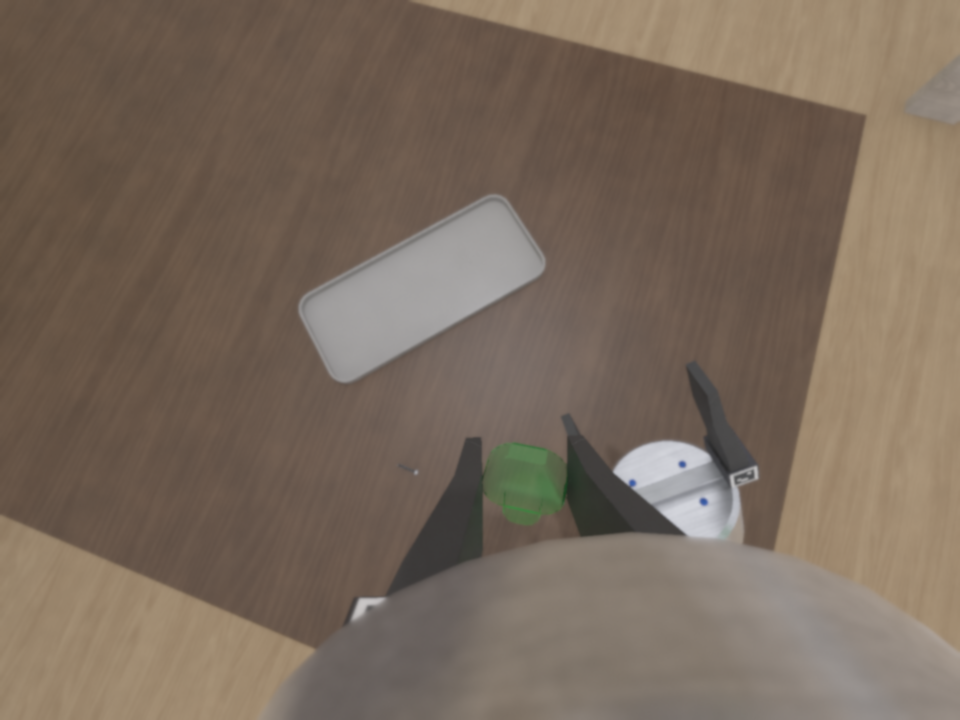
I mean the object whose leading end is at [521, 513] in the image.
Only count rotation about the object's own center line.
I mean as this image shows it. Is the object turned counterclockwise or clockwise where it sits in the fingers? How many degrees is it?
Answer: clockwise, 14°

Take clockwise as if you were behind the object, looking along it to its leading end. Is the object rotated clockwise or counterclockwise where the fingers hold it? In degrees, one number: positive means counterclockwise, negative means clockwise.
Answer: -14

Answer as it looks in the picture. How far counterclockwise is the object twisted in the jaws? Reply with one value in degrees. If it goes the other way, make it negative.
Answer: -14

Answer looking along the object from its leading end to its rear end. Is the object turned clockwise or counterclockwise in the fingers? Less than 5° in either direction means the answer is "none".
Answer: counterclockwise
